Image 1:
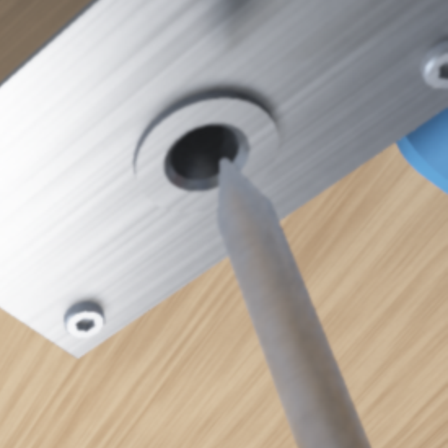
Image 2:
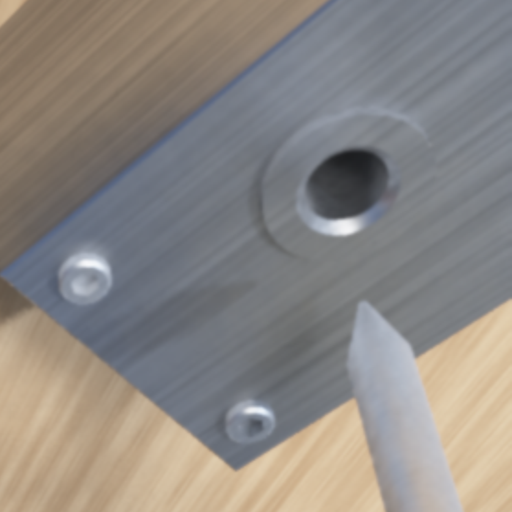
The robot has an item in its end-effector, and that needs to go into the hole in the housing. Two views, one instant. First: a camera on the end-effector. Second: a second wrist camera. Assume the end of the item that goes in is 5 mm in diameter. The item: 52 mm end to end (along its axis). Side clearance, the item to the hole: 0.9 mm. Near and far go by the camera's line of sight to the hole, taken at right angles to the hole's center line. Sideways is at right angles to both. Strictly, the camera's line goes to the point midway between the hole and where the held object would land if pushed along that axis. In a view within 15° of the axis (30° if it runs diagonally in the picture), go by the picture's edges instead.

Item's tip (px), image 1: (224, 161)
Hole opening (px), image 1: (206, 158)
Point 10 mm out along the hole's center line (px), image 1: (228, 225)
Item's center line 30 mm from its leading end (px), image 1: (321, 415)
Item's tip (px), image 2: (363, 304)
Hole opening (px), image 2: (348, 191)
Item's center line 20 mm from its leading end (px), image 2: (409, 464)
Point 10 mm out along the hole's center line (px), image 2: (373, 261)
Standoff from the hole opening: 7.8 mm
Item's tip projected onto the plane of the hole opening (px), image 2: (345, 250)
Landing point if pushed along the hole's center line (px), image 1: (206, 109)
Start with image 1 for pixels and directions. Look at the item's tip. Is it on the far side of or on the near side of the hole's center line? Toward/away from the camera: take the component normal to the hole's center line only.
Near side
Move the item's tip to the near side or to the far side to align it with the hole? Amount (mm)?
Far side, 5.8 mm
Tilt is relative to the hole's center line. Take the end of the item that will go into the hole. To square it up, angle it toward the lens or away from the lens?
Away from the lens
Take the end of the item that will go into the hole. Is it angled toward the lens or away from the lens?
Toward the lens
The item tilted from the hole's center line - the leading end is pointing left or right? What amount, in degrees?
Left, 1°
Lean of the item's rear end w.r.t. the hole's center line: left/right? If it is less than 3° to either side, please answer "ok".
ok
